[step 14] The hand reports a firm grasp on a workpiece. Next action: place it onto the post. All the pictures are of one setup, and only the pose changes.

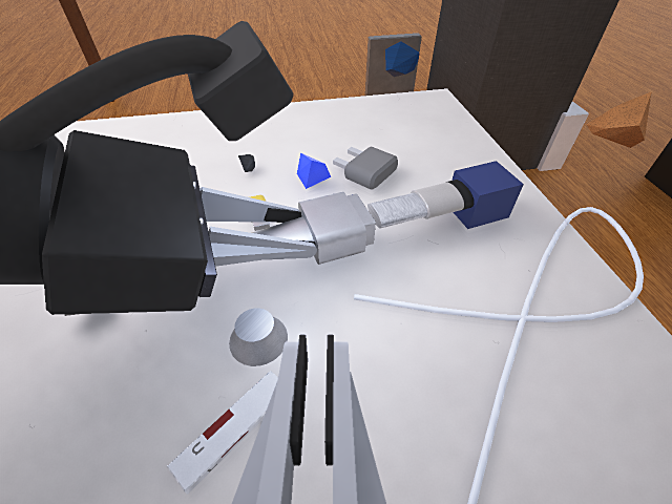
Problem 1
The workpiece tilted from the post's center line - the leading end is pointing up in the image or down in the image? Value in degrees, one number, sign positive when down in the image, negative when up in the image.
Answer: 0

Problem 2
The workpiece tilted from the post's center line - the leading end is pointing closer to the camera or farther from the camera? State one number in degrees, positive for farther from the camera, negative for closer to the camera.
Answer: 0

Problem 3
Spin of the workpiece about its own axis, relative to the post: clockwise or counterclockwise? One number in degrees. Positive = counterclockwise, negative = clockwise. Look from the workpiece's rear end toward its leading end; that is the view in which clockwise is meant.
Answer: 0

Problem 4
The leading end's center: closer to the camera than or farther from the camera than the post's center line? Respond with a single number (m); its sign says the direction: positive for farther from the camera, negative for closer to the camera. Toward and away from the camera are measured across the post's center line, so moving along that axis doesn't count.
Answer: 0.0000

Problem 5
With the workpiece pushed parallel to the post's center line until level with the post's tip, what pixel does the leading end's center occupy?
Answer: (374, 215)

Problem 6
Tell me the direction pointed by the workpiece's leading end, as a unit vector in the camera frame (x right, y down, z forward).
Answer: [0.94, -0.25, 0.24]

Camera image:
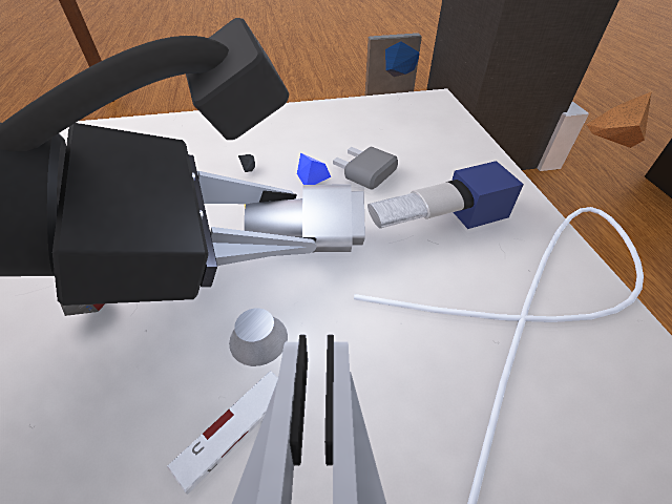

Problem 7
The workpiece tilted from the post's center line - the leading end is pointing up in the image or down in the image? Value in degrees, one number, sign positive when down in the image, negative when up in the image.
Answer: 14

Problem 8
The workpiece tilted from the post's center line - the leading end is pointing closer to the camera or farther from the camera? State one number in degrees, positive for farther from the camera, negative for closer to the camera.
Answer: -14

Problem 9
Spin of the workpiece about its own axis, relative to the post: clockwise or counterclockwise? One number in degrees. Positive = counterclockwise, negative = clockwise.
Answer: -29

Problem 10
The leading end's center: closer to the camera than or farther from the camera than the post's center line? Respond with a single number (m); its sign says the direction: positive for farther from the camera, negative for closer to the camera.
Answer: 0.0000

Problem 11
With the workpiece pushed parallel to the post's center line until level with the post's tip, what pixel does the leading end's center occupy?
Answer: (374, 215)

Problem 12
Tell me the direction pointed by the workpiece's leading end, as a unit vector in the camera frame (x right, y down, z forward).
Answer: [1.00, -0.01, 0.01]

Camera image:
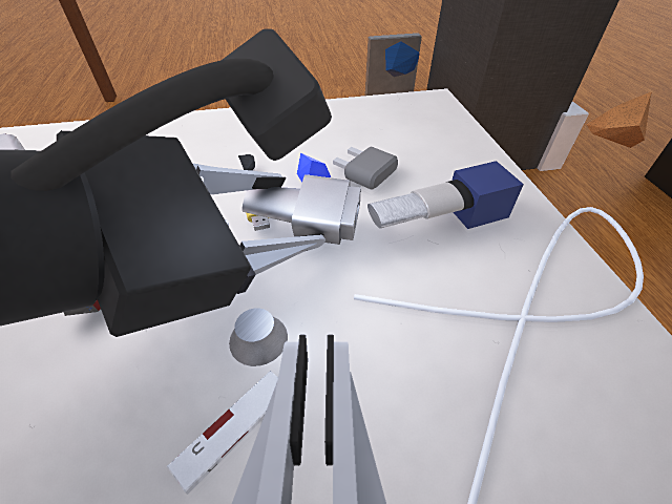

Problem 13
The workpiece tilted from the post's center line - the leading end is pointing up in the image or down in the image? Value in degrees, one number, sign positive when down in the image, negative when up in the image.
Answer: 22

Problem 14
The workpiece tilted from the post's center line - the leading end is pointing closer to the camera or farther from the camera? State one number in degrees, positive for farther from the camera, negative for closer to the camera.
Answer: -22

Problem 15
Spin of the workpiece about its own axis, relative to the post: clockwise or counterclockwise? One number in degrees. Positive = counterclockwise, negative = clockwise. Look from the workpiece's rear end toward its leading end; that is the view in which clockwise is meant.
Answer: -15

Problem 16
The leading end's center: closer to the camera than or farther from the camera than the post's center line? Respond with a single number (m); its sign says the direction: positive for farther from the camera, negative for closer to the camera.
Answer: 0.0059

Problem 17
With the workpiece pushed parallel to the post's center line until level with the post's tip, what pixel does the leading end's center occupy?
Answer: (370, 210)

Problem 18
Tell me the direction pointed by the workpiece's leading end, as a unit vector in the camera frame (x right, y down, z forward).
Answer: [0.98, 0.15, -0.11]

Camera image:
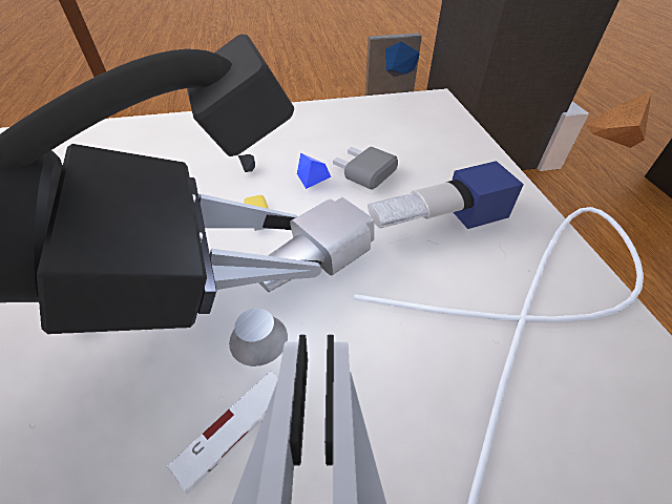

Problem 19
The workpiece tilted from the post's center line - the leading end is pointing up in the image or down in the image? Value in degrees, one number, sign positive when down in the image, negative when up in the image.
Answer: -15

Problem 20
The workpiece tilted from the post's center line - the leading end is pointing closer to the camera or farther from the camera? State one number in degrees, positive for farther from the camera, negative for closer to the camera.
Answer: 12

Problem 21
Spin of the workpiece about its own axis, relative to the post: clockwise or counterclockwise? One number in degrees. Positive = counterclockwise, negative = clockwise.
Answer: 2

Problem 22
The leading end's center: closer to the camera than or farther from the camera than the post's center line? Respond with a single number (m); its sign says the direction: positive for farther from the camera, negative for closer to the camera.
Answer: 0.0024

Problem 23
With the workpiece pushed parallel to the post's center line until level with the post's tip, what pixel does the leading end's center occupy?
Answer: (372, 214)

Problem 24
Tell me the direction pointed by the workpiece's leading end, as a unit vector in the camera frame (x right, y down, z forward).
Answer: [0.77, -0.50, 0.40]

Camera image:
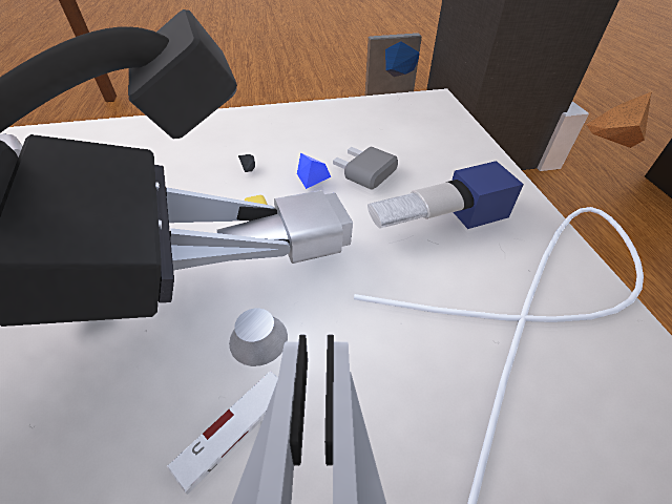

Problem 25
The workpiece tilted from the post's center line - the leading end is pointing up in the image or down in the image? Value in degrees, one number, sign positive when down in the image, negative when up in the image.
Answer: 2

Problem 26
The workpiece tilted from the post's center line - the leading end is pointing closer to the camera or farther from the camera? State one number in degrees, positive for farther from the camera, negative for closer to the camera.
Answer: 3

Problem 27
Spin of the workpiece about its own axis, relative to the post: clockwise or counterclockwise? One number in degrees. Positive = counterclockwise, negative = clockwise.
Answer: 0

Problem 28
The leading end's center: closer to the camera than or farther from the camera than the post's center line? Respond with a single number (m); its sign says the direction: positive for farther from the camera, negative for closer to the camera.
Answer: -0.0035

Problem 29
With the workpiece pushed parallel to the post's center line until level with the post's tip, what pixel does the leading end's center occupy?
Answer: (374, 210)

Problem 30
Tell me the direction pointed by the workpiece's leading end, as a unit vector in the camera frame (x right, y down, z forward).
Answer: [0.94, -0.21, 0.28]

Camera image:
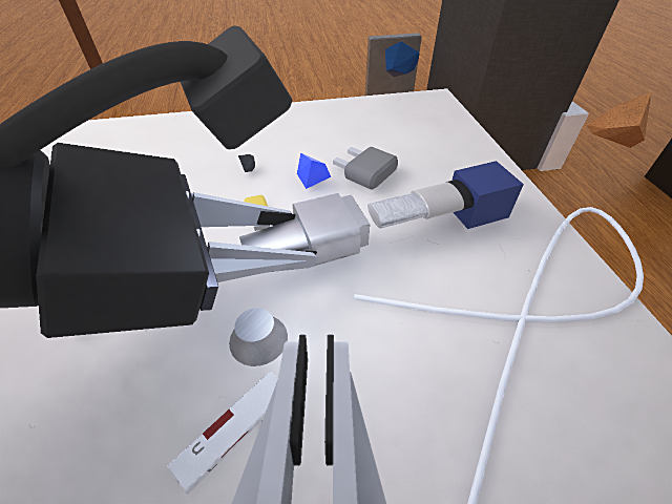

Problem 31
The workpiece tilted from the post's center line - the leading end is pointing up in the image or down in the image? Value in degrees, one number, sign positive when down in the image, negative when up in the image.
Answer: 0

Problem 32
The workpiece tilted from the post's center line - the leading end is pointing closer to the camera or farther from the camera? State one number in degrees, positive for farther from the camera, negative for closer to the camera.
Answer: 0

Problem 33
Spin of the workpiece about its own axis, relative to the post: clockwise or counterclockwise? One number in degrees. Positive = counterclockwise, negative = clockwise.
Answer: 0

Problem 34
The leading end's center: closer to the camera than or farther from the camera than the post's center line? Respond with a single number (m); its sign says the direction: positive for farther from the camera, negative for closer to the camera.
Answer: 0.0000

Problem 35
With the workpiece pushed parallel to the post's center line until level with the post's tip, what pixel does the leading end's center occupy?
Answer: (374, 215)

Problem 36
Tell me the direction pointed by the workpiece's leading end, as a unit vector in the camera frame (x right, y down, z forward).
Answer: [0.94, -0.26, 0.23]

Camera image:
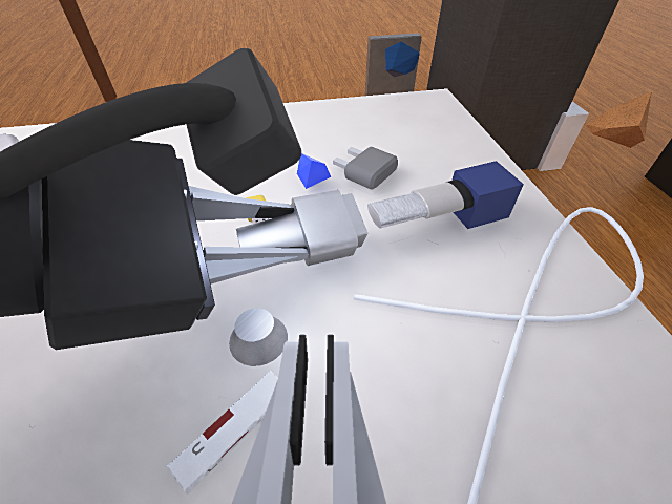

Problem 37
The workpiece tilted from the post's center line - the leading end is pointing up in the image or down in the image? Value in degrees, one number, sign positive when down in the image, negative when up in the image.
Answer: 2

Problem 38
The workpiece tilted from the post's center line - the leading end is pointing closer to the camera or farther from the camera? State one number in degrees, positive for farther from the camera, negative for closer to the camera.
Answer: 2

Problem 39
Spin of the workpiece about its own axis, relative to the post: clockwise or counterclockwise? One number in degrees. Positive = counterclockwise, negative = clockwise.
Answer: -19

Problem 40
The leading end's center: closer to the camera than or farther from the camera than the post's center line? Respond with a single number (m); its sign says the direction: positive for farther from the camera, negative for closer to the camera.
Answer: 0.0029

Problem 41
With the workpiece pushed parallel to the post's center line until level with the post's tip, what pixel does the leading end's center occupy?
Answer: (372, 216)

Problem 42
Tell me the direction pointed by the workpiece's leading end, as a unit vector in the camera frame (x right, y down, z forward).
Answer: [0.94, -0.21, 0.28]

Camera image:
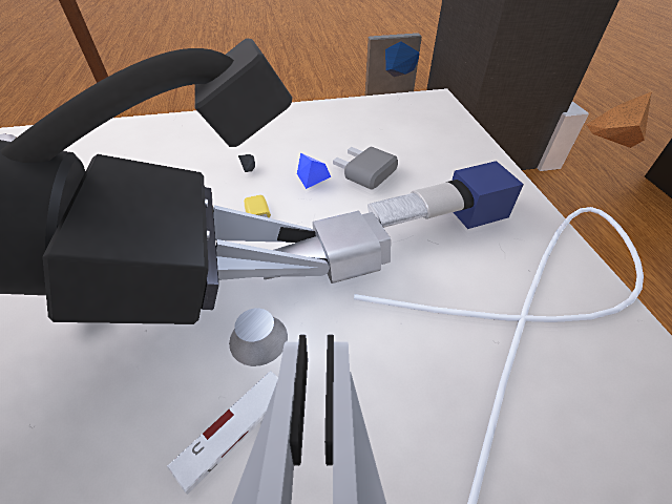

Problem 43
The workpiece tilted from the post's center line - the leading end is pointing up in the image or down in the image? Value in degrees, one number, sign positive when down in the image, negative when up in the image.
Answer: 1

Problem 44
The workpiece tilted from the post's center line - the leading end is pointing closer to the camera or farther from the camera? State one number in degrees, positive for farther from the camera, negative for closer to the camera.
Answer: -4

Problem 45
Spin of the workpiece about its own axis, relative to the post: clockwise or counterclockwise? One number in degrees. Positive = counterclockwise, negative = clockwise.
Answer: 8

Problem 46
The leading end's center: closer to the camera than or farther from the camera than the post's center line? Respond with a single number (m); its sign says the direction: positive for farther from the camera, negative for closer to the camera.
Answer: -0.0115

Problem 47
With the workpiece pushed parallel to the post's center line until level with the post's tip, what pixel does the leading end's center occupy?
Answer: (385, 235)

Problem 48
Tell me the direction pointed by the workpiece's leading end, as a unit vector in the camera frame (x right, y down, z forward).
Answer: [0.95, -0.24, 0.17]
